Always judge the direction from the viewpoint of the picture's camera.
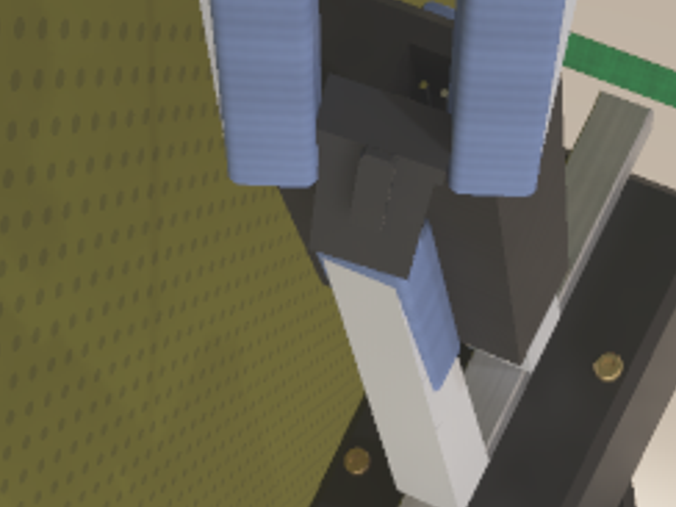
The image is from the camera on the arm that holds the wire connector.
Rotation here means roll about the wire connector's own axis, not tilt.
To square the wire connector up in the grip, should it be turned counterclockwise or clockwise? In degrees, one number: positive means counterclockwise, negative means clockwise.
12
